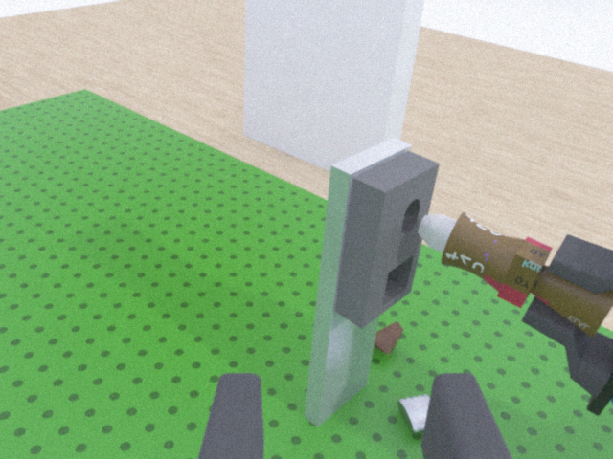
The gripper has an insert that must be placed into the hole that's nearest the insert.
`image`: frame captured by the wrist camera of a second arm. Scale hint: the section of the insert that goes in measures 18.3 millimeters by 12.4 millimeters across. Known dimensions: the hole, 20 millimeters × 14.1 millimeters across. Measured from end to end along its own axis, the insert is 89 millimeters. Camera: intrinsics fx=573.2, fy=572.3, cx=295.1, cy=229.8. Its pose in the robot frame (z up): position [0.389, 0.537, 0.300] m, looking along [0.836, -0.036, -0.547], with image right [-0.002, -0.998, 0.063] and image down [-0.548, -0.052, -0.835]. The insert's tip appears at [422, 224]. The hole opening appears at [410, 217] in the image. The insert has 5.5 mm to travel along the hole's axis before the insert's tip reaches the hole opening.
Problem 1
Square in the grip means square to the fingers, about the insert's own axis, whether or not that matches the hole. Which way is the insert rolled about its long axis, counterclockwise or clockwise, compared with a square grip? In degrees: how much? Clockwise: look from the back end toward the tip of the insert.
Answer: 0 degrees
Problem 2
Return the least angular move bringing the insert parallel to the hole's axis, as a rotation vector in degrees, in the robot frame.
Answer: [-3, 3, -8]
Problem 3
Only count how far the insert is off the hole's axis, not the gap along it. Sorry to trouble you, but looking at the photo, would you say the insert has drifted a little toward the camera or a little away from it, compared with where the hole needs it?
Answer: away
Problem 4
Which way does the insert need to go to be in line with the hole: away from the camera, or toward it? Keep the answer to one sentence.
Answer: It needs to go toward the camera.
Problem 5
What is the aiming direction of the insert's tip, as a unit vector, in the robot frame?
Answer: [0.58, 0.81, 0.08]
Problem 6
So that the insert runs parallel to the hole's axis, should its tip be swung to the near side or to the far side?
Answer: far side
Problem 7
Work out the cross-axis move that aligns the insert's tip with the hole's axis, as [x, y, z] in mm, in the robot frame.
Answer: [-2.0, 1.9, 2.7]
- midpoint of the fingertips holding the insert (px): [543, 278]
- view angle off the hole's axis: 66 degrees
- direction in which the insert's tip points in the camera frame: [-0.80, -0.43, 0.41]
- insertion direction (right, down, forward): [-0.72, -0.42, 0.55]
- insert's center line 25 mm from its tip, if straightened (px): [466, 245]
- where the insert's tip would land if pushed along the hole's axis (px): [413, 219]
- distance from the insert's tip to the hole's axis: 0.4 cm
